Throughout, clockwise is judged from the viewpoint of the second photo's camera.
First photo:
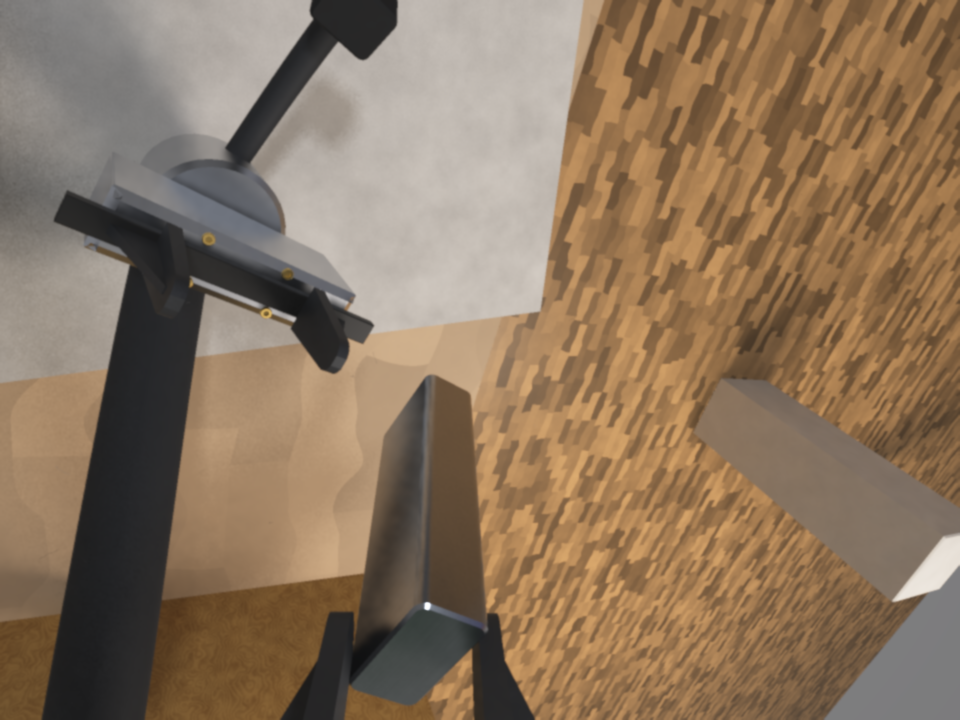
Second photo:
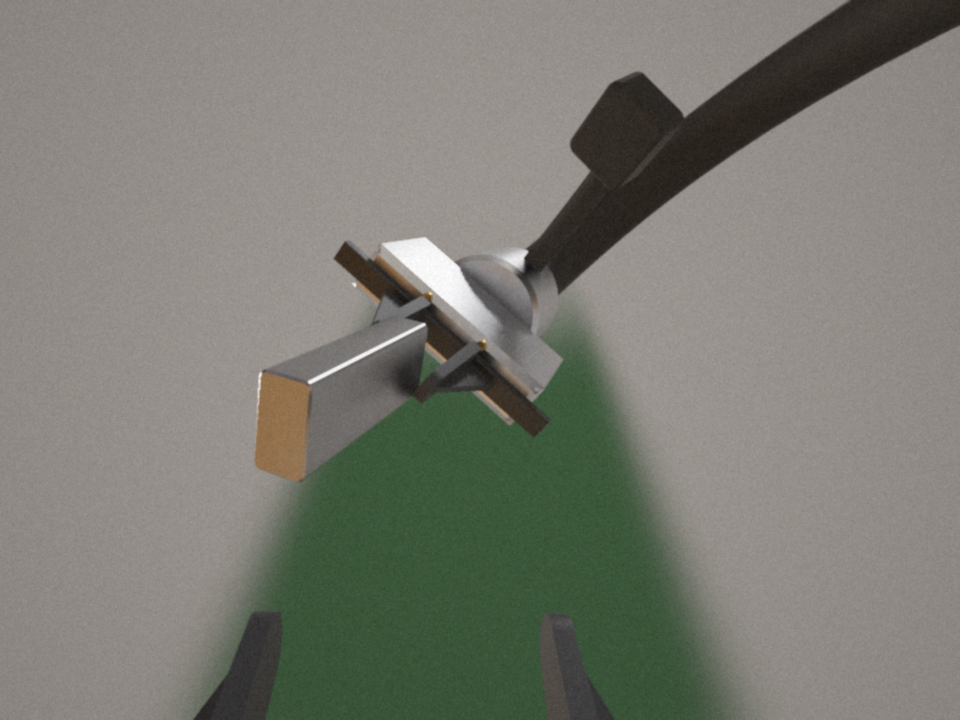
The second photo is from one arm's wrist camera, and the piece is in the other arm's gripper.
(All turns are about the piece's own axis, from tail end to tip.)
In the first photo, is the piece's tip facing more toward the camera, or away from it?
Away

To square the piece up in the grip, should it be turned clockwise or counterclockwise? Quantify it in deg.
28° clockwise
